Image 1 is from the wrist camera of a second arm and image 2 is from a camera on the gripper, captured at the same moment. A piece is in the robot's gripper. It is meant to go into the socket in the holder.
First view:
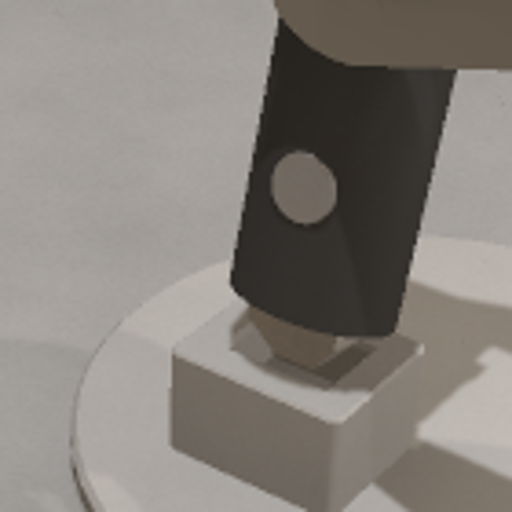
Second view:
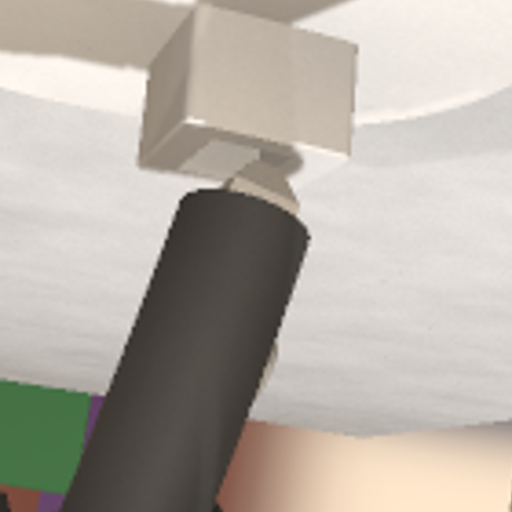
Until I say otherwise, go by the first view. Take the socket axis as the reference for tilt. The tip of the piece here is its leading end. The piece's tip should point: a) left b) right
b
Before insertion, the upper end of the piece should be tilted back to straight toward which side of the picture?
Left
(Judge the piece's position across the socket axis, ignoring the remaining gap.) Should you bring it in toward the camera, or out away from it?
Out away from it
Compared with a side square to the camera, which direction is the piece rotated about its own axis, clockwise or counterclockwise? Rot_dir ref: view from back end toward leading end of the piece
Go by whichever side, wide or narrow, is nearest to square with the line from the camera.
clockwise
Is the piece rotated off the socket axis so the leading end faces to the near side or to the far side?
near side
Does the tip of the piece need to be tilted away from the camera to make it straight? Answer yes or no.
yes
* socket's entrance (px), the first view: [299, 346]
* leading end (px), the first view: [301, 357]
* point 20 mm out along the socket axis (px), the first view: [309, 198]
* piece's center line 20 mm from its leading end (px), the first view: [335, 196]
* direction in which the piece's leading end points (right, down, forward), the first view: [-0.21, 0.86, 0.47]
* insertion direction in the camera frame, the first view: [-0.08, 0.77, 0.63]
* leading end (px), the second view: [261, 170]
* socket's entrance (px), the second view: [237, 164]
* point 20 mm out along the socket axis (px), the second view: [217, 326]
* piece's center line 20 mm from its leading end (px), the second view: [207, 322]
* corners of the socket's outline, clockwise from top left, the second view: [182, 168], [215, 141], [296, 160], [256, 184]
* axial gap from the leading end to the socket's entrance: 1 mm
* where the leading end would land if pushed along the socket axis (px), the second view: [262, 165]
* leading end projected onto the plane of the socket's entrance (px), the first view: [300, 361]
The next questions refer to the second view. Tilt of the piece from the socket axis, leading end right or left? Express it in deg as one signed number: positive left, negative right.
-12.0
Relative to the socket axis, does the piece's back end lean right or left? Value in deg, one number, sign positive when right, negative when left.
-12.0
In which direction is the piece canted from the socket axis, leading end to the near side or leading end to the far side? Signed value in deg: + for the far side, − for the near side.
4.9
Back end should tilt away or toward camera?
away
